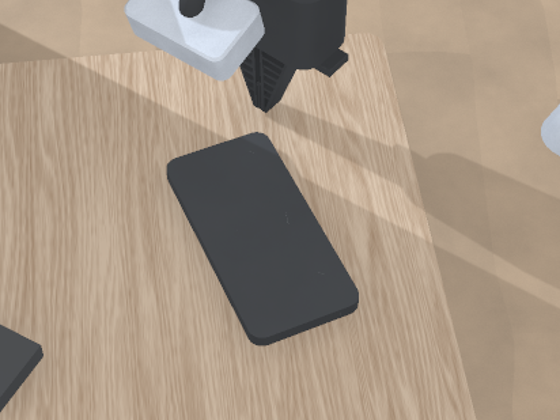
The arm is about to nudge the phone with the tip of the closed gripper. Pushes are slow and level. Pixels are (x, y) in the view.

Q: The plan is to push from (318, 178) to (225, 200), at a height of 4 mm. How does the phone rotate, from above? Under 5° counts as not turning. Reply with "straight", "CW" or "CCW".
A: CCW

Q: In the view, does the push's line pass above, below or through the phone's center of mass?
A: Above it

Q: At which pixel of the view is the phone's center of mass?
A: (259, 233)
